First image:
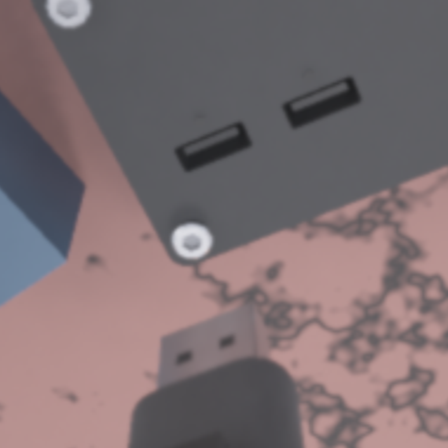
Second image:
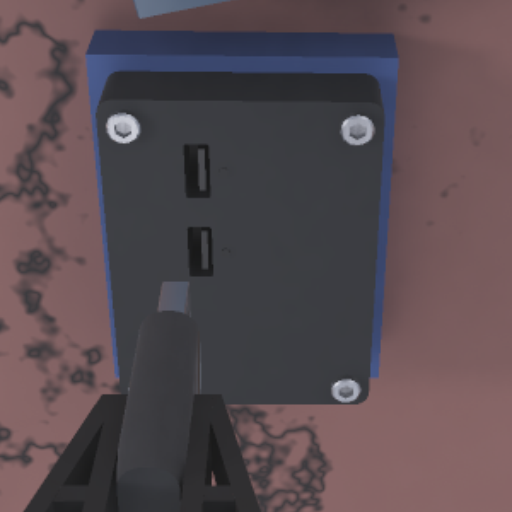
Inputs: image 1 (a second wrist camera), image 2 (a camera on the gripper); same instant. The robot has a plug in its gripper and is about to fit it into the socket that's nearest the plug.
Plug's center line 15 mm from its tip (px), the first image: [214, 424]
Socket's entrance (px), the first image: [213, 147]
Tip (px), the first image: [213, 332]
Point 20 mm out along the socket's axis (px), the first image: [213, 207]

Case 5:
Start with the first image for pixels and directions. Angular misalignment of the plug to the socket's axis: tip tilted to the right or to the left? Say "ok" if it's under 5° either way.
ok

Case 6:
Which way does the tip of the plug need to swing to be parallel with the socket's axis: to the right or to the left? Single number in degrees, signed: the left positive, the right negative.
0
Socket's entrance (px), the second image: [197, 171]

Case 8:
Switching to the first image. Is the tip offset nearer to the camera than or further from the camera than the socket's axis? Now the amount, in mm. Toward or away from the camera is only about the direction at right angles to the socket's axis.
Further, 0.1 mm

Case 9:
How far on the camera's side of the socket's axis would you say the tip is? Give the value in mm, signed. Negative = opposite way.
-0.1
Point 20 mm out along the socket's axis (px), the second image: [190, 221]

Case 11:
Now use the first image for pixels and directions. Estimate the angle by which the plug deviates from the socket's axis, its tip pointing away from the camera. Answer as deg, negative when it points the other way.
0
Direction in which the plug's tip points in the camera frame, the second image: [-0.03, -0.52, 0.86]
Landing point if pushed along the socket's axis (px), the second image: [197, 170]
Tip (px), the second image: [177, 310]
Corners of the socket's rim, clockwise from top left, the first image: [172, 148], [241, 120], [254, 145], [185, 173]
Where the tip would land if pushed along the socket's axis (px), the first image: [212, 147]
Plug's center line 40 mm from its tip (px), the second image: [154, 481]

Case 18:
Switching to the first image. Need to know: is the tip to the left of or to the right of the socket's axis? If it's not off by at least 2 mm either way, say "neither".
neither
